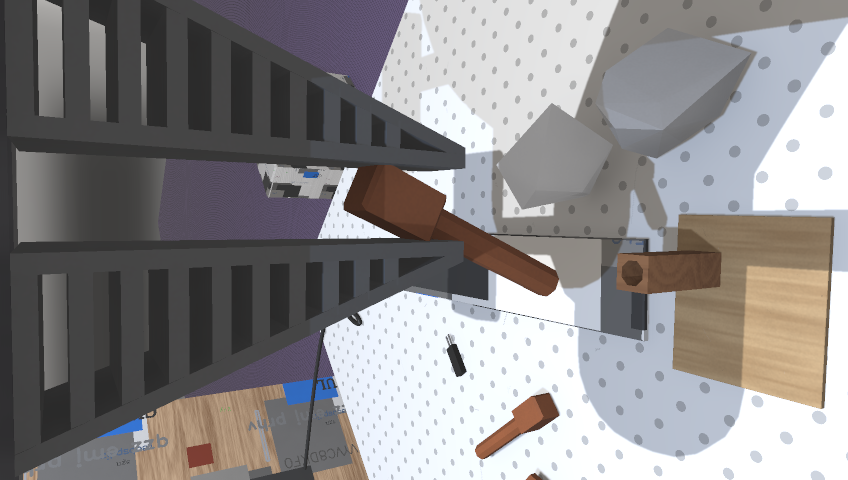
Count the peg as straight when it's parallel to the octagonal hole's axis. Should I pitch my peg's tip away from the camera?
No.
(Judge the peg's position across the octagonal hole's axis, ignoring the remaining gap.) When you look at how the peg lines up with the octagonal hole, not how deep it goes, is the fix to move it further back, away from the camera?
Yes
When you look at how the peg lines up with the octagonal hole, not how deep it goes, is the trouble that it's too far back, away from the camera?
No
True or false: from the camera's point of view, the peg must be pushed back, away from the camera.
True
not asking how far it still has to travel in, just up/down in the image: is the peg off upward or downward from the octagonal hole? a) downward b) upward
a
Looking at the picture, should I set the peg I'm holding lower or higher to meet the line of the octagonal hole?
higher
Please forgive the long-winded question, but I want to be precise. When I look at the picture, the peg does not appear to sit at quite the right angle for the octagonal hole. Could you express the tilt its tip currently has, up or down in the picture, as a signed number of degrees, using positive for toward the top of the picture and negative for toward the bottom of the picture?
-23°
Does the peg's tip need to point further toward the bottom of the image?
No
